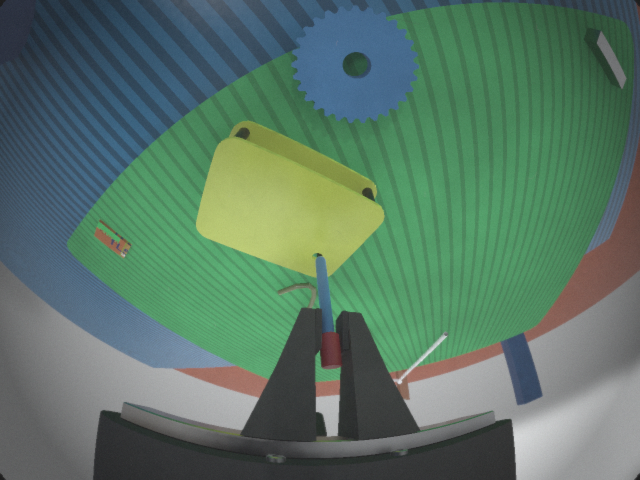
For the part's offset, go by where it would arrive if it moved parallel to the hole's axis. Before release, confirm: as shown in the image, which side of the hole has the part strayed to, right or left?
Right

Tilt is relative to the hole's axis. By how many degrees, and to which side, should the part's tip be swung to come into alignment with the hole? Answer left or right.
5 degrees, right

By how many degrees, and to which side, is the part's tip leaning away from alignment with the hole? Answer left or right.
5 degrees, left

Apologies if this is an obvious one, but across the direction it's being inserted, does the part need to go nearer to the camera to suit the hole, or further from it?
further

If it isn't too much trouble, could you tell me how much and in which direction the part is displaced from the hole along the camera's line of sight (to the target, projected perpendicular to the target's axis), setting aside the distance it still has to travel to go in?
6.3 mm toward the camera

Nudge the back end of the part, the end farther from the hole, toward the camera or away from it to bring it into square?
Toward the camera
